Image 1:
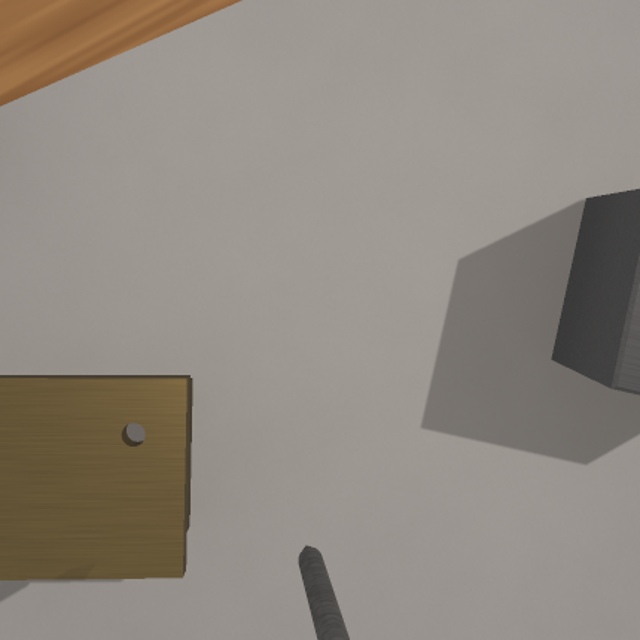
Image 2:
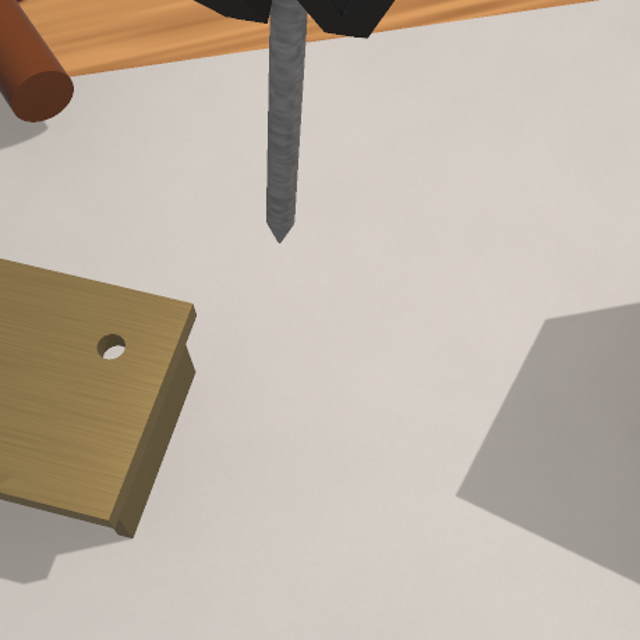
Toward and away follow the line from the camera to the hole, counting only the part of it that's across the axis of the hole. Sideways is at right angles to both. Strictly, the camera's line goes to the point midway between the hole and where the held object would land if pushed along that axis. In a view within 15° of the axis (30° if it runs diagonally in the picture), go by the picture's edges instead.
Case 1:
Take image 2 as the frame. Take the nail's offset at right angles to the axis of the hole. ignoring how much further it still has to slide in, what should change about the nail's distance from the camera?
make it farther
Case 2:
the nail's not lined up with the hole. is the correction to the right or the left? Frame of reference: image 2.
to the left
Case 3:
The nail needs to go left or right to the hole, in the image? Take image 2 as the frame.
Left
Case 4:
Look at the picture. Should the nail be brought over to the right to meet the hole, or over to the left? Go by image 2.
left
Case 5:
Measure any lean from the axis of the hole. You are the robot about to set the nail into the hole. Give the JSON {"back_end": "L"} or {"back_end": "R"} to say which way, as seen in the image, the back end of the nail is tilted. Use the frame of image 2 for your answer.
{"back_end": "R"}
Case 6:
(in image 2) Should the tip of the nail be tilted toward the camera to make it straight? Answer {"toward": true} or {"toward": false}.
{"toward": true}
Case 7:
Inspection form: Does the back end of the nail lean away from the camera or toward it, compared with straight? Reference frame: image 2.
The back end leans 3° toward the camera.
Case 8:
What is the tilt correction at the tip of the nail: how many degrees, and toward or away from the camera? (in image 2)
3° toward the camera
